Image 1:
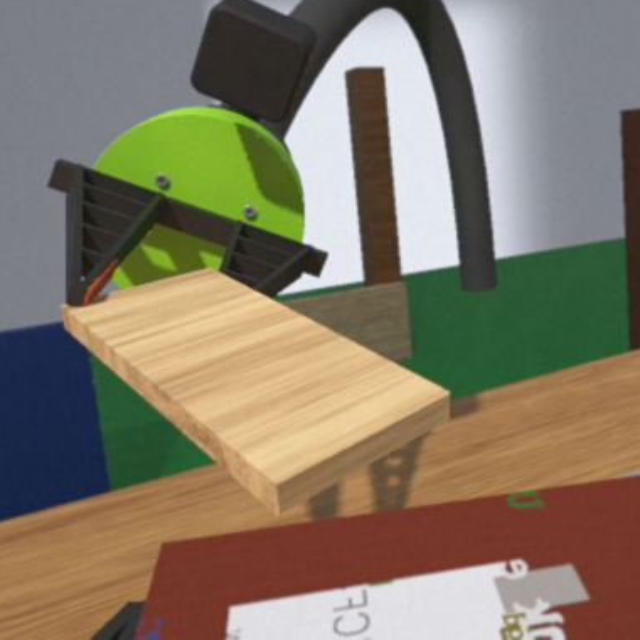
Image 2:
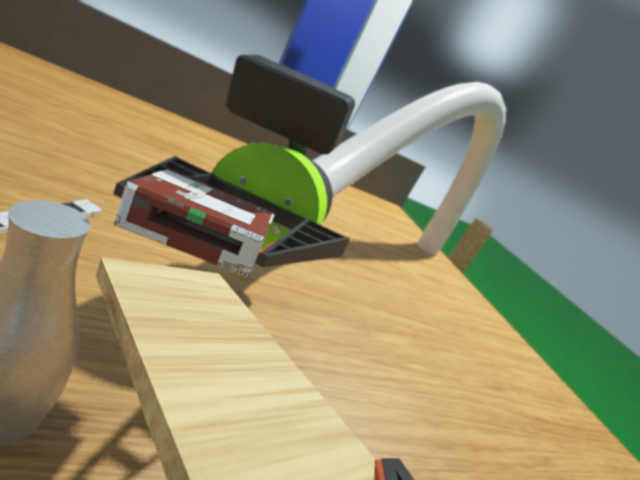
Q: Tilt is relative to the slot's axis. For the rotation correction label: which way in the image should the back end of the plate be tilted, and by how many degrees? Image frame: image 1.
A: Right, 33.2°
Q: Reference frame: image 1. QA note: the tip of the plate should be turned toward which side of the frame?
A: Left
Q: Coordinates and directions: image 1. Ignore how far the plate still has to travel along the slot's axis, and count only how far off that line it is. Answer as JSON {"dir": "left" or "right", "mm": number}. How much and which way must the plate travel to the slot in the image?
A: {"dir": "right", "mm": 1.2}
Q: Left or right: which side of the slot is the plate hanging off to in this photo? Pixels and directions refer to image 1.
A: left
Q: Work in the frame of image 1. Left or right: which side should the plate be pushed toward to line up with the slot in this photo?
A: right
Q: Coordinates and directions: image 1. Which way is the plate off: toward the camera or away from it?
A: Away from the camera, 6.6 mm.
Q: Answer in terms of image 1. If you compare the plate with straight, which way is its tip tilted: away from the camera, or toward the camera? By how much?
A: Away from the camera, 8.4 degrees
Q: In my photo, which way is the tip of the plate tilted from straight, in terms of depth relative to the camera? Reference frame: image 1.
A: Away from the camera
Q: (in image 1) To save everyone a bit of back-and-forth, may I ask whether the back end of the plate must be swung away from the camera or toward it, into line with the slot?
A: Away
